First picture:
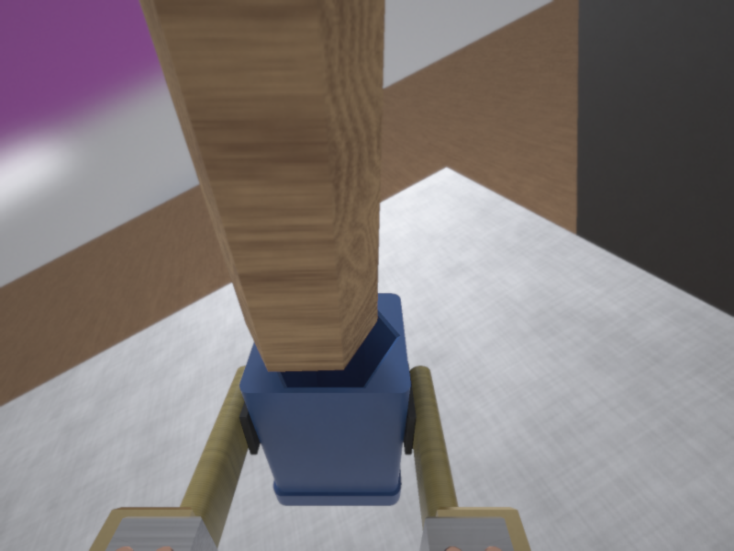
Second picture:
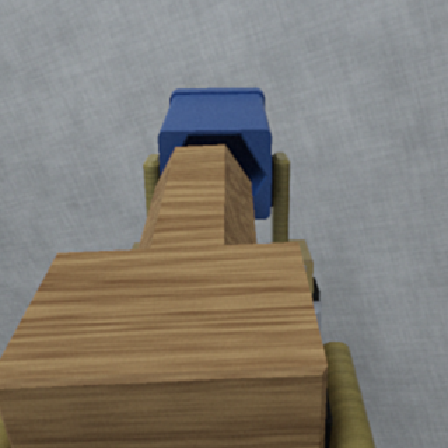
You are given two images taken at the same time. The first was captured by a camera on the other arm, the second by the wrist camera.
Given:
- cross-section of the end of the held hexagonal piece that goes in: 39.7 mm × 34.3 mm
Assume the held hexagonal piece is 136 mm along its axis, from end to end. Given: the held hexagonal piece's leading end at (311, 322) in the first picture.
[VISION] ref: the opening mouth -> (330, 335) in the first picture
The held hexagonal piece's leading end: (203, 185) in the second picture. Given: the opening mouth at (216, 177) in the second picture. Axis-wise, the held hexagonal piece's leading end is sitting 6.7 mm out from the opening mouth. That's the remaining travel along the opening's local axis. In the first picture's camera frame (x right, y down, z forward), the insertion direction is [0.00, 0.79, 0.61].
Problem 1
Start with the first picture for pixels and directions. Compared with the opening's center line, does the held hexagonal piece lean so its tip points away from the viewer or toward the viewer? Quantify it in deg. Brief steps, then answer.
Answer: If it were straight, the held hexagonal piece would be seen about 45° from end-on
It's seen about 43° from end-on
Its rear end leans 45 - 43 = 2° toward the viewer, so its tip points away from the viewer
So: 2° away
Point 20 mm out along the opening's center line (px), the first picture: (325, 286)
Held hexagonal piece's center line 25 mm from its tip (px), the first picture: (301, 255)
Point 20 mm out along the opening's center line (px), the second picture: (215, 195)
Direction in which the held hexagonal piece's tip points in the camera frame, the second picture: [-0.02, -0.45, 0.89]
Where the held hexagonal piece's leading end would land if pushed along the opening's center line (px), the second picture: (203, 179)
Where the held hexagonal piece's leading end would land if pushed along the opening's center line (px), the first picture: (313, 337)

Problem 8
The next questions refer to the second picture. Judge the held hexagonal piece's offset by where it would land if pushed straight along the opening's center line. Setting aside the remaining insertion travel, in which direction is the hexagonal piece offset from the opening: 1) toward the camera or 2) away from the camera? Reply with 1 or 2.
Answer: 2

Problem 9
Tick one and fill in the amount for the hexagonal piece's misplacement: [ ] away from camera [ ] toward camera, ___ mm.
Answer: Away from camera, 1.3 mm
